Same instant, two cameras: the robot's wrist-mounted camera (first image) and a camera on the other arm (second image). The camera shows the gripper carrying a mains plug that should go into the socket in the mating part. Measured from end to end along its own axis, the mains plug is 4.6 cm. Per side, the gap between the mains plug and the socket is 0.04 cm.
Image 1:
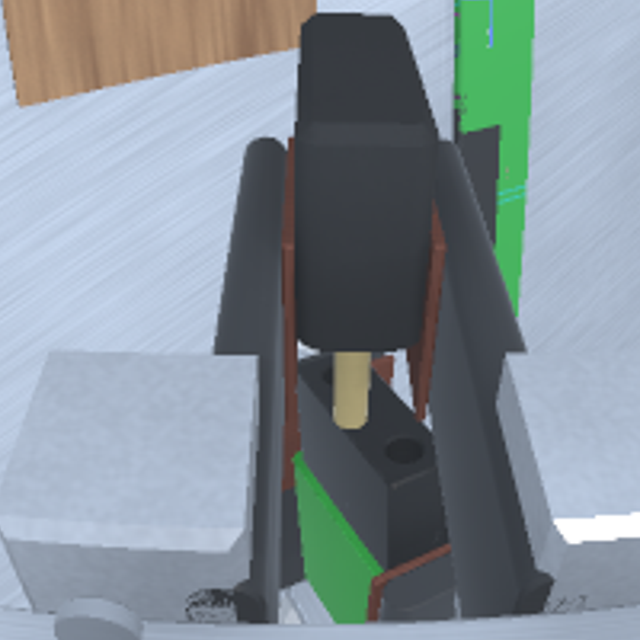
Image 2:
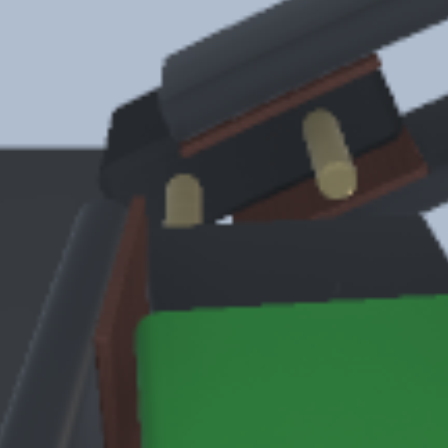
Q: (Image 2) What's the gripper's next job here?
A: Swing the mains plug's back end 3° left and 3° toward the camera, pivoting on its leading end. Twist it 26° counterclockwise, as seen from its back end. Shift the mains plug 1 mm right and 3 mm away from the camera. Then slide it straight in.
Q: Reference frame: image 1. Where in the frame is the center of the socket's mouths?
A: (370,409)
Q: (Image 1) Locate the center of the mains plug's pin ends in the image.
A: (347,372)
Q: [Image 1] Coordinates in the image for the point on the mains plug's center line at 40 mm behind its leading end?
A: (357,104)
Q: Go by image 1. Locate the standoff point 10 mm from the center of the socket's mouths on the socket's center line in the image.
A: (369,354)
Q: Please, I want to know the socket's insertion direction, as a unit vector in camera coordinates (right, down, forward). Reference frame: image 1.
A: [0.02, 0.88, 0.47]
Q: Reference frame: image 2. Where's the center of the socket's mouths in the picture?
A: (285,263)
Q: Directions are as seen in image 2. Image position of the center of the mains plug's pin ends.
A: (259,218)
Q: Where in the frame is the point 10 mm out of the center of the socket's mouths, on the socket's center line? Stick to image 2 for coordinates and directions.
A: (272,222)
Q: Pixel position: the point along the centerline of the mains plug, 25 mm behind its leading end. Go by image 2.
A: (248,139)
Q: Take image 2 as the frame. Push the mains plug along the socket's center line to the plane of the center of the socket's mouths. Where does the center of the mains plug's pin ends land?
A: (267,244)
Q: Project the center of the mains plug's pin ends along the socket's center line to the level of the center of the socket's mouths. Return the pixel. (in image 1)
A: (348,406)
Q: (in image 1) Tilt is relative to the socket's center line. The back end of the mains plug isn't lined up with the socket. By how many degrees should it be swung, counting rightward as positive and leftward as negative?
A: -3°
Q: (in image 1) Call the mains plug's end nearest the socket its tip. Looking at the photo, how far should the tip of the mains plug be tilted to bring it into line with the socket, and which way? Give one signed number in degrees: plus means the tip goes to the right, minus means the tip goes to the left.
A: 3°
